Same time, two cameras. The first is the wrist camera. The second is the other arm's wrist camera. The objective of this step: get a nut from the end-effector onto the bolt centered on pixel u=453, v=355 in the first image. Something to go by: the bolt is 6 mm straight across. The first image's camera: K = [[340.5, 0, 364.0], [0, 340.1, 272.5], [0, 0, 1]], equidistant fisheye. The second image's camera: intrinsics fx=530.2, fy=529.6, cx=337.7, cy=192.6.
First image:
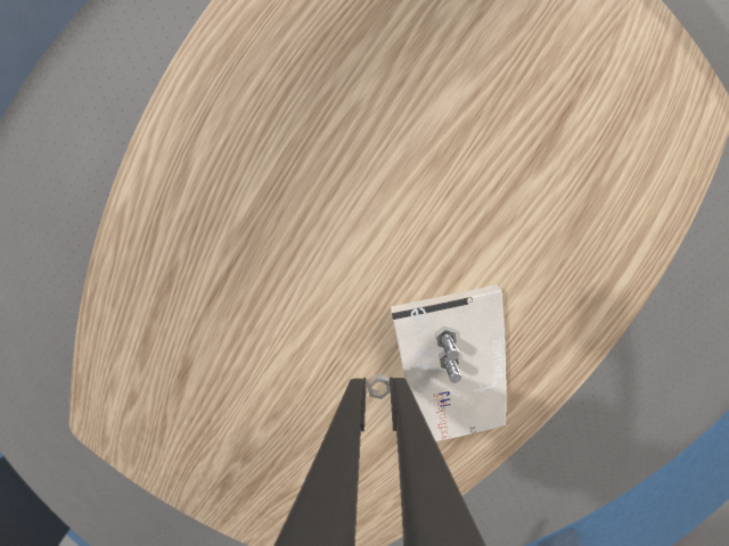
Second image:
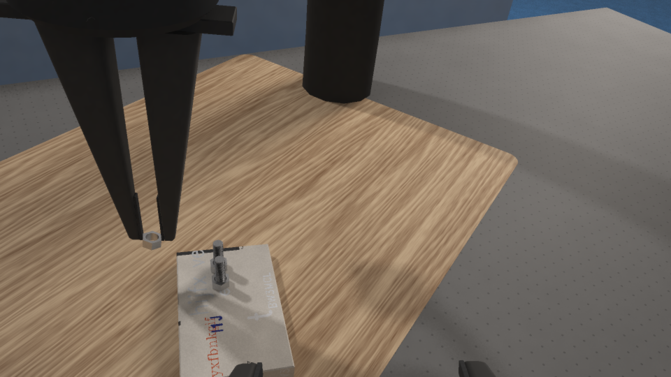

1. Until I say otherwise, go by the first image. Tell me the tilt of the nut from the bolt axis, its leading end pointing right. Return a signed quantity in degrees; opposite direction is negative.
-8.7
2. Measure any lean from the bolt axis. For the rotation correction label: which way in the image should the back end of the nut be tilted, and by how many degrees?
Left, 8.7°
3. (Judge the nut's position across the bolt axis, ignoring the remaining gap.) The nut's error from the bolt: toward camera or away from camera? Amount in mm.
Away from camera, 2.3 mm.
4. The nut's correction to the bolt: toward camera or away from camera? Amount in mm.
Toward camera, 2.3 mm.
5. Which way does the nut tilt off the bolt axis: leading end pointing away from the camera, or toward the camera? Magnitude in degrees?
Away, 3.9 degrees
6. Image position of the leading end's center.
(377, 383)
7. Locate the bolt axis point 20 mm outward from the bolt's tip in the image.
(462, 379)
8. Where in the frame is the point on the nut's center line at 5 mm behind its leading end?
(379, 388)
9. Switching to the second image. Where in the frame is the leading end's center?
(151, 244)
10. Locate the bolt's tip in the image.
(217, 243)
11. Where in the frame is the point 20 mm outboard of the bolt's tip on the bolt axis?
(216, 217)
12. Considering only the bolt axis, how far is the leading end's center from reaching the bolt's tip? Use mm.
6.4 mm
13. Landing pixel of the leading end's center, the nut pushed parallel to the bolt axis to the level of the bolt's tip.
(152, 252)
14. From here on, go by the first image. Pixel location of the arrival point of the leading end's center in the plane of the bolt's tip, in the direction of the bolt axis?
(377, 375)
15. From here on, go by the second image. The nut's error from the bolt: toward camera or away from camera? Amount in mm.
Toward camera, 1.9 mm.
